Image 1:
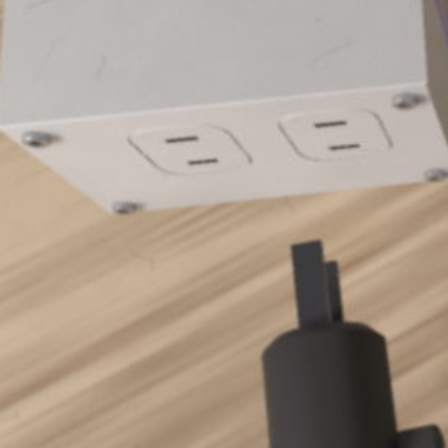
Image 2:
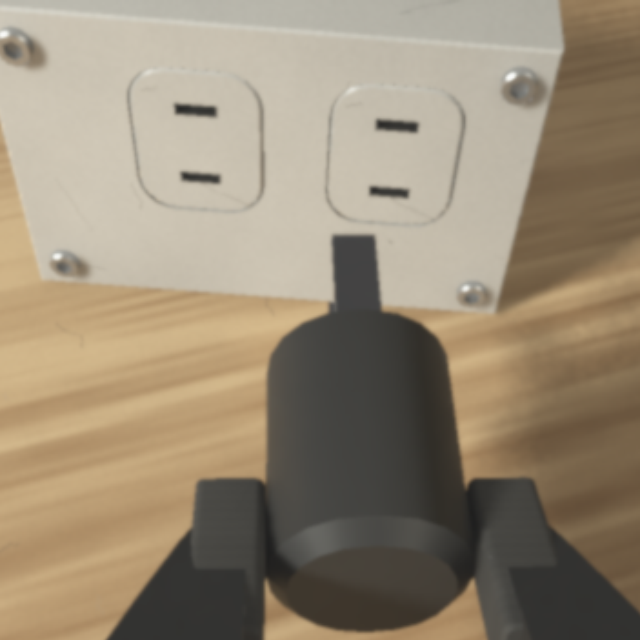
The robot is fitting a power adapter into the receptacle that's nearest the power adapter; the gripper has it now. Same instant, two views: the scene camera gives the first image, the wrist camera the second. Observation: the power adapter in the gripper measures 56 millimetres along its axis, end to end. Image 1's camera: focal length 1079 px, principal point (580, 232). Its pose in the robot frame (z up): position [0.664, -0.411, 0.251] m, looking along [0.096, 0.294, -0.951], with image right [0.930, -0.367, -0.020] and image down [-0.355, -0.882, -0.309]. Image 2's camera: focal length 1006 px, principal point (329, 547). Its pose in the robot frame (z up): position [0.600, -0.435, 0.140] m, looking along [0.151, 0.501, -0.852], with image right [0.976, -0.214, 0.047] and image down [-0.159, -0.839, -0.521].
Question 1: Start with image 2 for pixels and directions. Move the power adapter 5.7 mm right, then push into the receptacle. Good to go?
No. Swing the power adapter's back end 5 degrees left and 3 degrees to the far side, pivoting on its tip. Then make that move, and push it straight in.
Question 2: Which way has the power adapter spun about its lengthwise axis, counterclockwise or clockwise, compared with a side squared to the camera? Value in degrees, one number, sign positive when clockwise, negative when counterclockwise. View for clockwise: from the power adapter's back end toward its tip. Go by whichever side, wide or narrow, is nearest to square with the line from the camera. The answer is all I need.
6
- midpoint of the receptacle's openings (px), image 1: (337, 135)
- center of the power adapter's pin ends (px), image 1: (314, 252)
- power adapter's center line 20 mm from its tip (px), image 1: (324, 342)
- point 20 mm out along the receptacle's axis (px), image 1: (340, 221)
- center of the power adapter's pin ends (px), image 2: (350, 271)
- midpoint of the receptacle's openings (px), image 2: (393, 160)
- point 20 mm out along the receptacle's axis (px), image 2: (389, 245)
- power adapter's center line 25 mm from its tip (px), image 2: (358, 395)
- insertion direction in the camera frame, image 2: [0.06, -0.85, 0.52]
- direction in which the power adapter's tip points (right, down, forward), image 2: [-0.03, -0.82, 0.57]
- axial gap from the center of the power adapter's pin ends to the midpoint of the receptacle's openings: 26.3 mm
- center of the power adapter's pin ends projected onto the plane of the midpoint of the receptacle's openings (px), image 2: (358, 157)
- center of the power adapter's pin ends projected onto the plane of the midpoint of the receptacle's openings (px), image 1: (311, 138)
